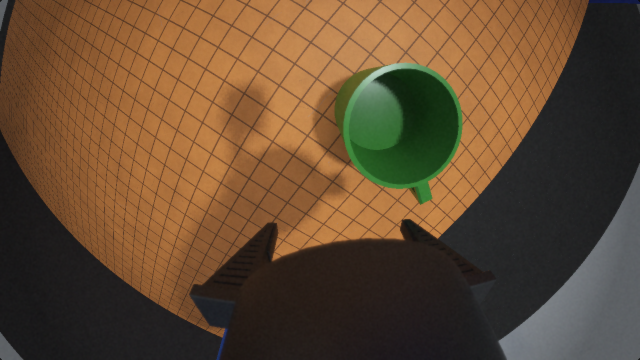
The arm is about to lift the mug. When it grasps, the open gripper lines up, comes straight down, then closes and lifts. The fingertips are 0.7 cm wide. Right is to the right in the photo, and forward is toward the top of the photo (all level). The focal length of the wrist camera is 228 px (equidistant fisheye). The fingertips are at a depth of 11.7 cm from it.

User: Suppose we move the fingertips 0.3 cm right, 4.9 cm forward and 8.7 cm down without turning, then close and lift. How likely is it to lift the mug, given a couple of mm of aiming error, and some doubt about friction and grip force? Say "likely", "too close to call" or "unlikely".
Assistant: likely

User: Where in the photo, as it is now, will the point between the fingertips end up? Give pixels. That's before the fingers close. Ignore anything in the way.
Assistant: (337, 109)

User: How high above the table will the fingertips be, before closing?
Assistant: 3.8 cm

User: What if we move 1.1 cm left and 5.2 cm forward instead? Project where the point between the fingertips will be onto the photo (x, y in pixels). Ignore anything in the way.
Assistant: (319, 127)

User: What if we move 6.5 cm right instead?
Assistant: (449, 222)

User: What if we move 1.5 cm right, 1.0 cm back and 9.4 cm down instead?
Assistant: (348, 174)

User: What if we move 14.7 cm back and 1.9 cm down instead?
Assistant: (330, 328)

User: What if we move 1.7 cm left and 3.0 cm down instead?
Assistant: (310, 199)

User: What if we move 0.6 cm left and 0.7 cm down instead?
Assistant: (328, 220)

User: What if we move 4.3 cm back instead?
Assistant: (336, 279)
